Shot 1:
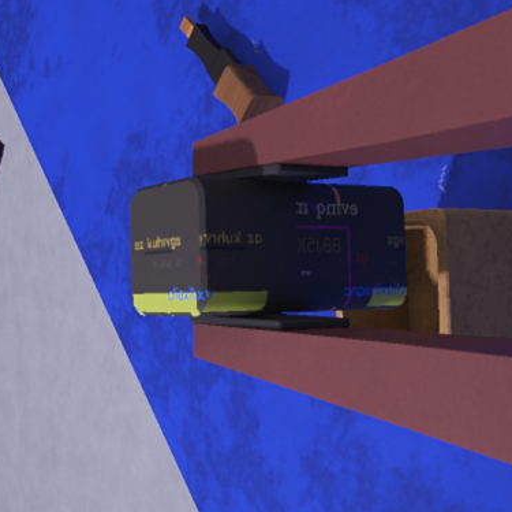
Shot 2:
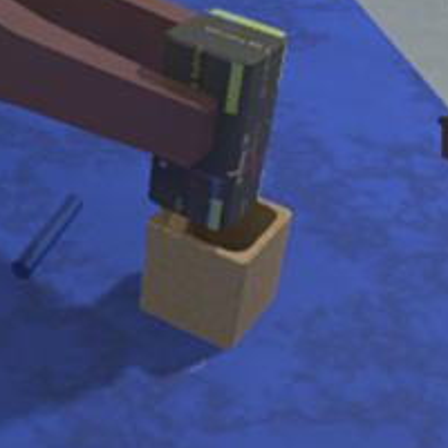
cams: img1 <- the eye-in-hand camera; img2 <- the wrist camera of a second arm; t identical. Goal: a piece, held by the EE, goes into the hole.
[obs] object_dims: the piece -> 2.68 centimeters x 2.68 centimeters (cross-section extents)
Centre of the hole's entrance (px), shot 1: [386, 286]
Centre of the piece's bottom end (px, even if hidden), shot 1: [361, 249]
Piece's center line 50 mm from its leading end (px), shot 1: [178, 249]
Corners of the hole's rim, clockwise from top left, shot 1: [339, 229], [435, 218], [440, 352], [343, 346]
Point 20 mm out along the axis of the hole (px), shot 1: [322, 288]
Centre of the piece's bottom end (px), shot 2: [203, 197]
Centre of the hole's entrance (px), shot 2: [221, 216]
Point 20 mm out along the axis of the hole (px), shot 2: [229, 162]
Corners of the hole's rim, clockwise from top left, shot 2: [156, 219], [204, 178], [284, 212], [241, 257]
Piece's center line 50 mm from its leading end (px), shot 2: [226, 46]
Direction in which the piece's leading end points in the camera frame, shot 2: [-0.18, 0.90, 0.39]
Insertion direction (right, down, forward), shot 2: [-0.18, 0.90, 0.39]
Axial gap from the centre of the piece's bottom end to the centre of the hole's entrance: 10.5 mm
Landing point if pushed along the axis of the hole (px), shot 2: [200, 225]
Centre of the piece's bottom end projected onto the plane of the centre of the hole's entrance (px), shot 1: [394, 249]
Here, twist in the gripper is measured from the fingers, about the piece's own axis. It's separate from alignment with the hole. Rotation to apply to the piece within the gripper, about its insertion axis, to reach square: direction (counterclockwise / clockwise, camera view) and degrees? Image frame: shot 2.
clockwise, 2.0°
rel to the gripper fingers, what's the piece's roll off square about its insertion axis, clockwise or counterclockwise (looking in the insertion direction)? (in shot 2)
counterclockwise
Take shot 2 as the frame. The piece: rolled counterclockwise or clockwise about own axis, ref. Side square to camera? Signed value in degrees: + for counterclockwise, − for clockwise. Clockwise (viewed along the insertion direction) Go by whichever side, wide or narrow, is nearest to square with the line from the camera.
-25.4
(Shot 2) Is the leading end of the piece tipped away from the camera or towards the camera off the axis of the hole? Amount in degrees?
0.0°
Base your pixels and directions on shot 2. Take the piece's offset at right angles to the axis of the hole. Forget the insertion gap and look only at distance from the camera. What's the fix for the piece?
Move it away from the camera.
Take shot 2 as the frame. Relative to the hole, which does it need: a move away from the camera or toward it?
away
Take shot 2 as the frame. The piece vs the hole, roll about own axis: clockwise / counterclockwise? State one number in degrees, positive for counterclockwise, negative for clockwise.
0.0
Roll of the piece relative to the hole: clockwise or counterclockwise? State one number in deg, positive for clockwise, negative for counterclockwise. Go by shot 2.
0.0
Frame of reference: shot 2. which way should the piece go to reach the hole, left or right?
right
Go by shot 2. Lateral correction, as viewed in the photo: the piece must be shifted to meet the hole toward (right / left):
Right
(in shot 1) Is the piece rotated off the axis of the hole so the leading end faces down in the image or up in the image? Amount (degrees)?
0.0°
